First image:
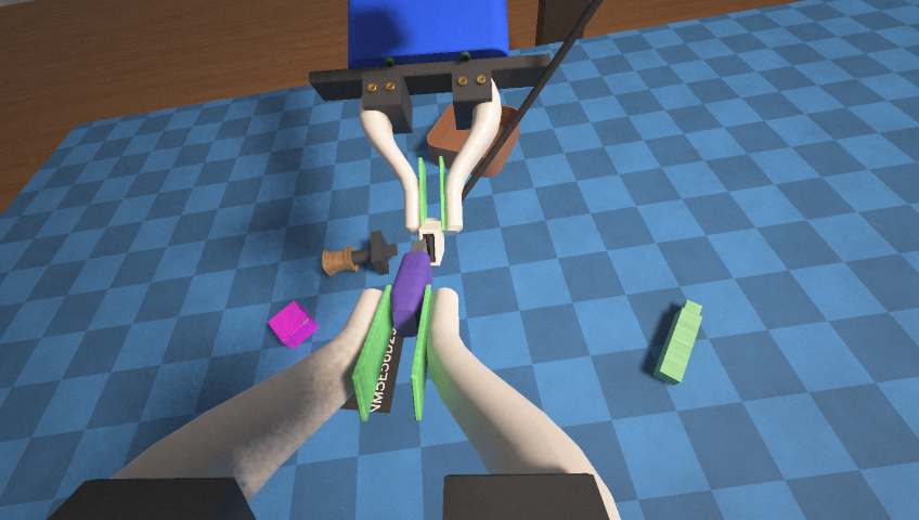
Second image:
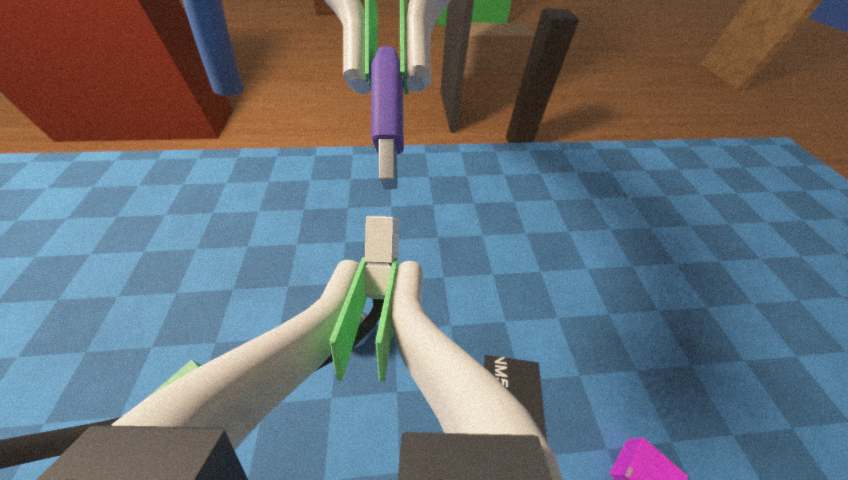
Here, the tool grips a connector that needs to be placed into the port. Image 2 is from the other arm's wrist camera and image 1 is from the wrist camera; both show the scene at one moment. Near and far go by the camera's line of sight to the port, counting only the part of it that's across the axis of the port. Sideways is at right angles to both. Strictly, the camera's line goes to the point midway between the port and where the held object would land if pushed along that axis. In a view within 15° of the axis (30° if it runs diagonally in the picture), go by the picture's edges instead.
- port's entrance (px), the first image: (429, 248)
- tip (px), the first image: (421, 254)
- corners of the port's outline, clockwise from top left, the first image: (422, 233), (434, 233), (435, 262), (424, 262)
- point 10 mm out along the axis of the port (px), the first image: (425, 256)
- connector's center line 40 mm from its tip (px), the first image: (406, 319)
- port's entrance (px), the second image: (383, 217)
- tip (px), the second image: (388, 184)
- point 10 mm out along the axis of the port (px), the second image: (384, 185)
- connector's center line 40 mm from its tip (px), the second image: (388, 61)
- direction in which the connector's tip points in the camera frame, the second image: [0.02, 1.00, -0.10]
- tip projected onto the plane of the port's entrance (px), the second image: (387, 217)
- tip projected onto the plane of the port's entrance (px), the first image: (425, 246)
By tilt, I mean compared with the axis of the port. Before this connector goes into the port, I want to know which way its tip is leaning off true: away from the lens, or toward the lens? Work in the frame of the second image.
Toward the lens
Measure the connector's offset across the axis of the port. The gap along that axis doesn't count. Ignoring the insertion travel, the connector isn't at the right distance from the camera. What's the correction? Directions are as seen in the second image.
Move it farther from the camera.
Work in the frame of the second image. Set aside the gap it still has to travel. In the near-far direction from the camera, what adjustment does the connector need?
Move it farther from the camera.
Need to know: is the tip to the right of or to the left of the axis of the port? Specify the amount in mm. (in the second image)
right, 1.1 mm
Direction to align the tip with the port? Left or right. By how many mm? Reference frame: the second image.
left, 1.1 mm
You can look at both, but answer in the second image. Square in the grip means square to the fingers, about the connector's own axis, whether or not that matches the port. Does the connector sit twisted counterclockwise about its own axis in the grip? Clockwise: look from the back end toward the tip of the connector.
yes
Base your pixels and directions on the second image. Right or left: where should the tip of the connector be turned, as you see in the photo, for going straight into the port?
left
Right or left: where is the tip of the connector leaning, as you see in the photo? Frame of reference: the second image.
right
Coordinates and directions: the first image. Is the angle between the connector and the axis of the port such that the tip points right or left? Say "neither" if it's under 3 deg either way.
left
